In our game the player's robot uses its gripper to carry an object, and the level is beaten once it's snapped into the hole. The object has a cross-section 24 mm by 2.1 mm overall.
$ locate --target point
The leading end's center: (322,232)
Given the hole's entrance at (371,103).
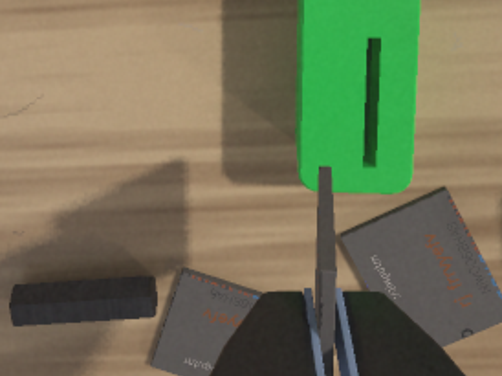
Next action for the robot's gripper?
Tilt the object's tail end 2.8° to the right, pivoting on its leading end. Move the object 13 mm to the right and 15 mm nearer to the camera. Then guide it straight in.
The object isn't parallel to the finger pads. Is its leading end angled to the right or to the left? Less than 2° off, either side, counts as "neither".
right
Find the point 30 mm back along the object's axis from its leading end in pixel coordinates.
(325,345)
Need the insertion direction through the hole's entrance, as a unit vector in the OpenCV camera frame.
[0.07, -0.20, 0.98]
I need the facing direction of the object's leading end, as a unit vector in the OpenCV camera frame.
[0.12, -0.22, 0.97]
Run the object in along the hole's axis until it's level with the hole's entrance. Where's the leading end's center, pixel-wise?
(318,194)
